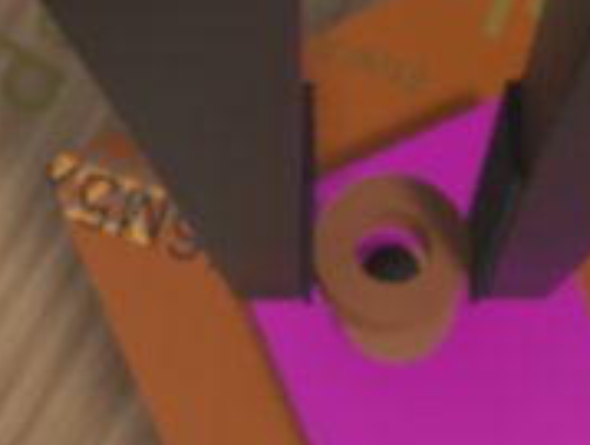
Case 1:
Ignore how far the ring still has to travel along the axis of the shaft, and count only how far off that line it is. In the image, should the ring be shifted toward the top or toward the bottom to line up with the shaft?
Toward the top
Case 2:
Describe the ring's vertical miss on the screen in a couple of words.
Too far down
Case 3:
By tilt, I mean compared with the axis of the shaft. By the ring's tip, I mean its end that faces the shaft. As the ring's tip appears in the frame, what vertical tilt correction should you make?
Tip tilted up
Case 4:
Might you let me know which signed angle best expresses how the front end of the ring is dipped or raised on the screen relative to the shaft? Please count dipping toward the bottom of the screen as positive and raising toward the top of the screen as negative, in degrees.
+14.2°
